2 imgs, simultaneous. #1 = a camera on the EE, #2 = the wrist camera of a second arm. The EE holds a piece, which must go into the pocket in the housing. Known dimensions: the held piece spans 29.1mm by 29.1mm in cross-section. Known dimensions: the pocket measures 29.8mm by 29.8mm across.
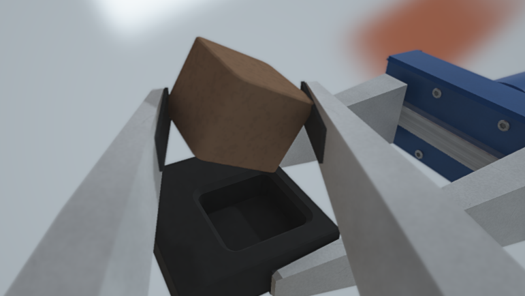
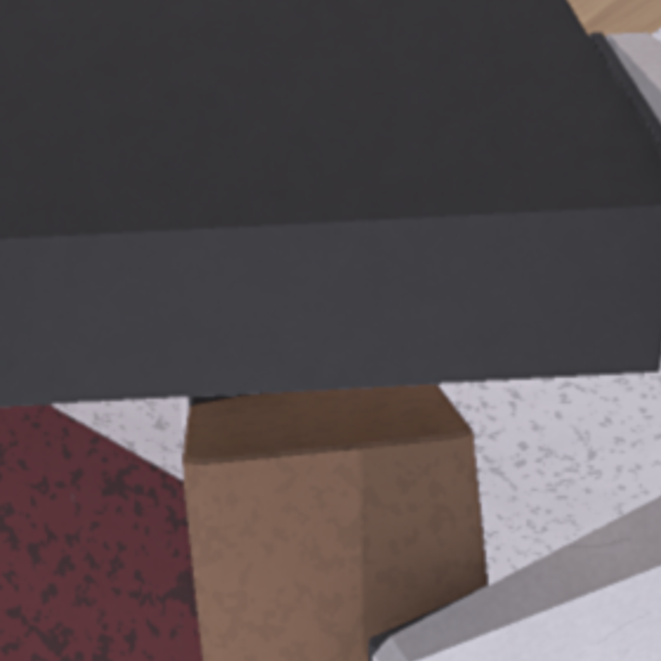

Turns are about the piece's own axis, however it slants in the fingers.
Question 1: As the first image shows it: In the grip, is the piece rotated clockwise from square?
no
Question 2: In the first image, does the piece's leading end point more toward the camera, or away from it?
away
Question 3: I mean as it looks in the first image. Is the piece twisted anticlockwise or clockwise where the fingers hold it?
anticlockwise
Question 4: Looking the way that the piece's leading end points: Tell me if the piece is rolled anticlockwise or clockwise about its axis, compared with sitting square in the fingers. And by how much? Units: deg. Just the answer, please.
anticlockwise, 26 degrees
